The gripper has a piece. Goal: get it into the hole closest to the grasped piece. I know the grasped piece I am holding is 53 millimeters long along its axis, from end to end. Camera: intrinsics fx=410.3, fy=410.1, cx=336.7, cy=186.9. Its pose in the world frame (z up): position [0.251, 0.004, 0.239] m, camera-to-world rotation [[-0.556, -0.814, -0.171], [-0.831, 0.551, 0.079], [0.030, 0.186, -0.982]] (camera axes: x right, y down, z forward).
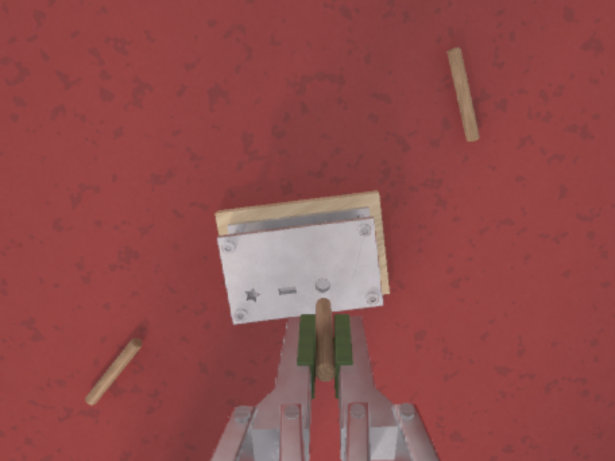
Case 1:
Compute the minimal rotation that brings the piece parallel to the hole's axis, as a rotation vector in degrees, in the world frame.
[-1, 1, 0]
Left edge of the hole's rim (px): [315, 286]

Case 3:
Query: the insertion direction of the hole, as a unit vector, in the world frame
[0.00, 0.00, -1.00]
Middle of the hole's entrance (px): [322, 286]

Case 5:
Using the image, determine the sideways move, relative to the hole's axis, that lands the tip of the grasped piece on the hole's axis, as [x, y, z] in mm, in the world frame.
[-0.5, 0.8, 0.0]

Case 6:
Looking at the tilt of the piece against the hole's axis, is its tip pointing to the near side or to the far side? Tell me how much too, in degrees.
0°
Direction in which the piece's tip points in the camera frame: [-0.05, -0.19, 0.98]
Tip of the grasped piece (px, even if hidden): [323, 303]

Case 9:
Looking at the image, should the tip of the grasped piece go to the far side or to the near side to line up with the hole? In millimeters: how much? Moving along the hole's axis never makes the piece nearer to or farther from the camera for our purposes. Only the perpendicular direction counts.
0.9 mm to the far side
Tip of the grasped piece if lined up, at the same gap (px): [322, 305]
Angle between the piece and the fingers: 14°
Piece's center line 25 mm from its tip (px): [324, 332]
